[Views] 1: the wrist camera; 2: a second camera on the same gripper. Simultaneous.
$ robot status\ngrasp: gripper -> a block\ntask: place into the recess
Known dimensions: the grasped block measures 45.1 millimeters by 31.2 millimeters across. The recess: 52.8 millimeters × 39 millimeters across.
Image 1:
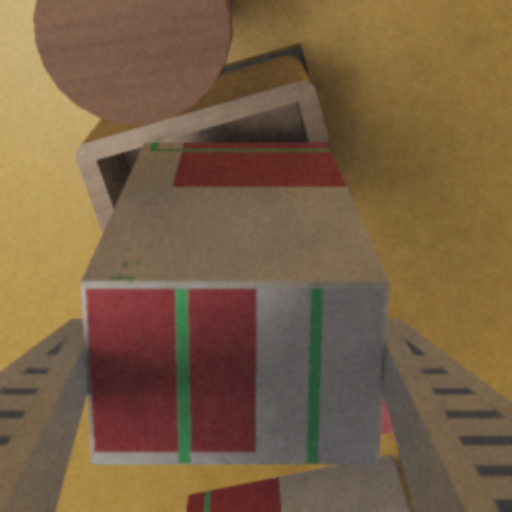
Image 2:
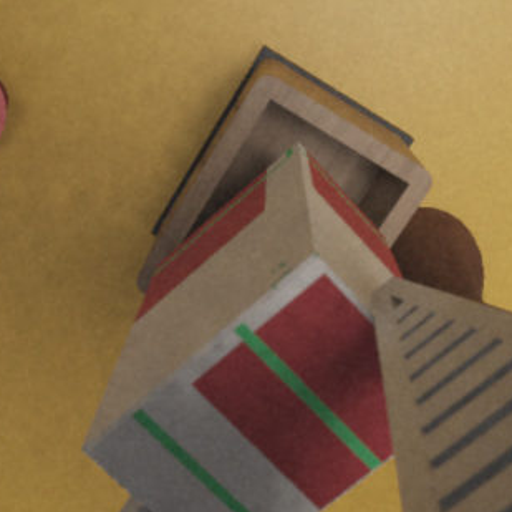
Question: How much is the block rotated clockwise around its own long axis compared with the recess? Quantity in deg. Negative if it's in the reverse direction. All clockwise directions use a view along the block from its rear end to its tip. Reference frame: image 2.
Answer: 16
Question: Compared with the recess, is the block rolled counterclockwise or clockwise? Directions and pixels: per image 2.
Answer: Clockwise
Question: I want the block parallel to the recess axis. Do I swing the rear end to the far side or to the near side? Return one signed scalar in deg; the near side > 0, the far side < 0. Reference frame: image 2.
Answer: 0
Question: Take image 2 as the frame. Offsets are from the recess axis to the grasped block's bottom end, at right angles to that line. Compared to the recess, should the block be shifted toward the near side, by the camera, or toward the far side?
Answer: Toward the near side, 4 mm.
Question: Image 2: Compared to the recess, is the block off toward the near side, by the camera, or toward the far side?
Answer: Toward the far side, 4 mm.
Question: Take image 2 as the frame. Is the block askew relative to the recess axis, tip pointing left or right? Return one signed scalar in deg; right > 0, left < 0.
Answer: 0
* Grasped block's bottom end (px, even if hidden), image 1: (235, 200)
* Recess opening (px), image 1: (218, 202)
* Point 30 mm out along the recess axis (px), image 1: (215, 250)
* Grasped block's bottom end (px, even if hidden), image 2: (270, 249)
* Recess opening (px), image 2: (281, 233)
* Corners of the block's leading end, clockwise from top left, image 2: (163, 263), (297, 145), (379, 235), (245, 346)
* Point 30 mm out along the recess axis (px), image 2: (283, 279)
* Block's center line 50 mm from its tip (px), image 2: (269, 345)
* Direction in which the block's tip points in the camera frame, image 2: [0.00, -0.24, 0.97]
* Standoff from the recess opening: 2 mm
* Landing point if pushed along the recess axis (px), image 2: (270, 247)
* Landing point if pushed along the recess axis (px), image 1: (235, 198)
